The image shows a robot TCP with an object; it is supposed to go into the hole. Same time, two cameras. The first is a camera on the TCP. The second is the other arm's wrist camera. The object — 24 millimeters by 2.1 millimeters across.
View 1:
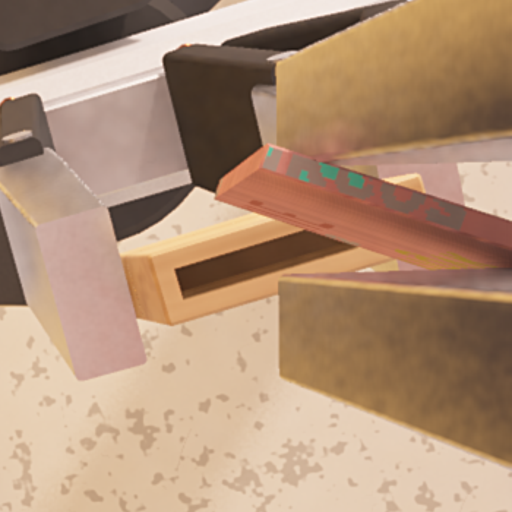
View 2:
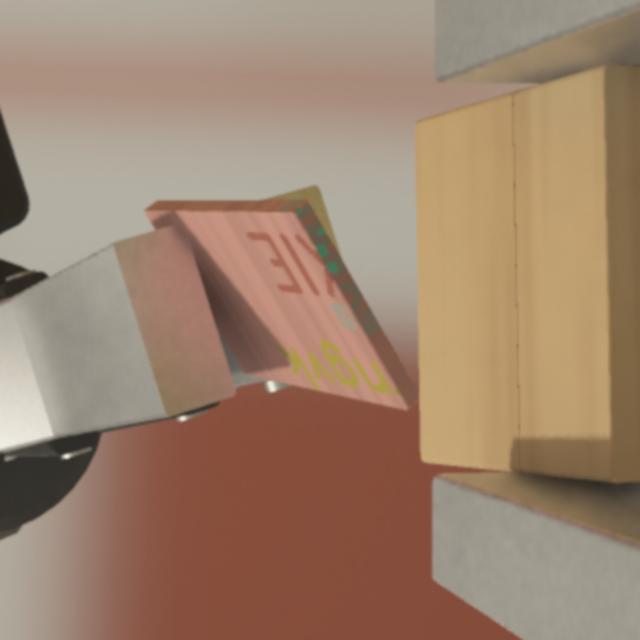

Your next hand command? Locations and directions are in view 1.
Swing the object's back end 7° to the far side, pivoting on its leading end. Roll it 36° counterclockwise, as seen from its back end. Move the object 2 mm toward the bottom of the picture. Then guide it straight in.
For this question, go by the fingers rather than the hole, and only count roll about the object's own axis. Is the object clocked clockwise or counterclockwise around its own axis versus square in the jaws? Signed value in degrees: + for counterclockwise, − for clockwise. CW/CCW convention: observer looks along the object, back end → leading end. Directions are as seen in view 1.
-20
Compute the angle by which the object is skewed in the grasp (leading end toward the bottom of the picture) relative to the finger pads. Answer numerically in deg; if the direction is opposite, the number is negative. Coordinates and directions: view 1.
3
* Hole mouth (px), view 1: [294, 250]
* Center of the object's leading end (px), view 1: [336, 228]
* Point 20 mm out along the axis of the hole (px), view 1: [358, 248]
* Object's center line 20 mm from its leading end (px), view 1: [384, 216]
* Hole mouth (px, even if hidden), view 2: [456, 291]
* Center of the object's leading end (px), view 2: [359, 307]
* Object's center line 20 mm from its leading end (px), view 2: [253, 294]
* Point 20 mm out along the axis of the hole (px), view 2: [338, 302]
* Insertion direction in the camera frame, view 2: [0.27, -0.01, -0.96]
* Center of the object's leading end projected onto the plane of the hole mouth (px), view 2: [438, 300]
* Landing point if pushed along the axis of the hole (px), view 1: [296, 231]
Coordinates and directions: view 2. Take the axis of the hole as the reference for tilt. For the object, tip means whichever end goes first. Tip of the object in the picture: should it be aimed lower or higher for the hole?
higher
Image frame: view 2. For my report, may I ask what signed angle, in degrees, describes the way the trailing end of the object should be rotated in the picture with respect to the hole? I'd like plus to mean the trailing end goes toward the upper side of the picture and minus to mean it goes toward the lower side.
-7°
